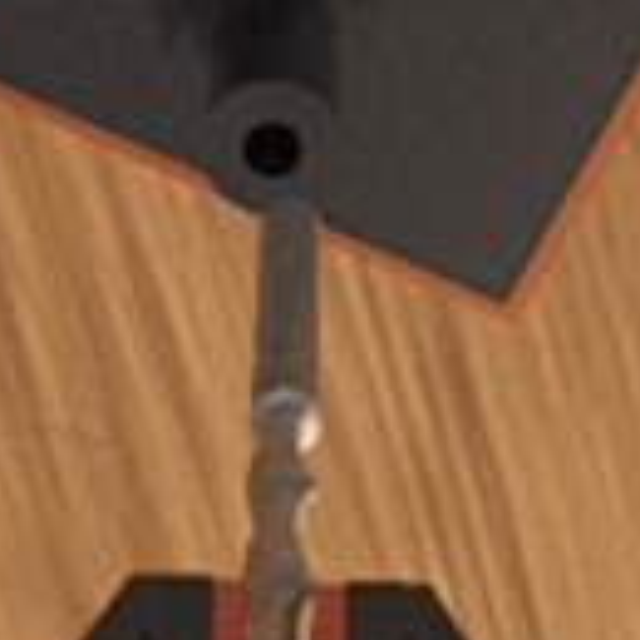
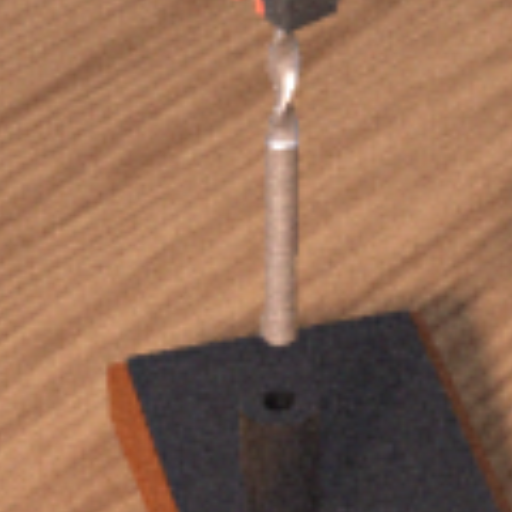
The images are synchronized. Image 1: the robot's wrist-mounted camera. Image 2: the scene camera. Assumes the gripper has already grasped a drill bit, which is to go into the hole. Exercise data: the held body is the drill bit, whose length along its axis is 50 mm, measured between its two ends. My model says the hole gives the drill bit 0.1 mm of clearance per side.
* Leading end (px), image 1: (290, 226)
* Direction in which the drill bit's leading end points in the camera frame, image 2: [-0.10, 0.78, 0.62]
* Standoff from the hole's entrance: 8.4 mm
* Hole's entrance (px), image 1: (272, 150)
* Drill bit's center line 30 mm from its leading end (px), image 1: (282, 510)
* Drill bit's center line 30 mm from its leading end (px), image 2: (283, 64)
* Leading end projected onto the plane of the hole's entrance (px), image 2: (282, 407)
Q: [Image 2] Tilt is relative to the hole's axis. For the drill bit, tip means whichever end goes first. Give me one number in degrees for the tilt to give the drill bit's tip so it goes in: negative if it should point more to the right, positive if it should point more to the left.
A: -3°
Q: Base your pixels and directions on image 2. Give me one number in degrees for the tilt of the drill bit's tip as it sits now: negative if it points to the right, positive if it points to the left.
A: +3°
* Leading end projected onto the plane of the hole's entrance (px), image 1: (293, 157)
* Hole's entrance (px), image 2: (278, 400)
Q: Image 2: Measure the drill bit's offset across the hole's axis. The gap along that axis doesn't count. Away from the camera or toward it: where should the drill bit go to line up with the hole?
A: Away from it
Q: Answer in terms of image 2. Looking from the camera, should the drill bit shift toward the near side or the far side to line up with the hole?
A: Far side
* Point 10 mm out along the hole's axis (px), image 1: (268, 232)
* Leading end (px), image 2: (279, 337)
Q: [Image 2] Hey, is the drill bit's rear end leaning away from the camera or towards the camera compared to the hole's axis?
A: Away
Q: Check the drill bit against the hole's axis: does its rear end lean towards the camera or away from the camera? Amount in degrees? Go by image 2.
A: Away, 2°
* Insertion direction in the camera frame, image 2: [-0.05, 0.76, 0.65]
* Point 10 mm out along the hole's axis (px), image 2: (275, 317)
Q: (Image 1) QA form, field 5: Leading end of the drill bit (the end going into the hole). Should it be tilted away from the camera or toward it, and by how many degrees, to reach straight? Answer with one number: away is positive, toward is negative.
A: -3°
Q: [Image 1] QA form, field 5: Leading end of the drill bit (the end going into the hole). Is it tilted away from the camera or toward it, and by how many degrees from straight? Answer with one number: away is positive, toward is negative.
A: 3°
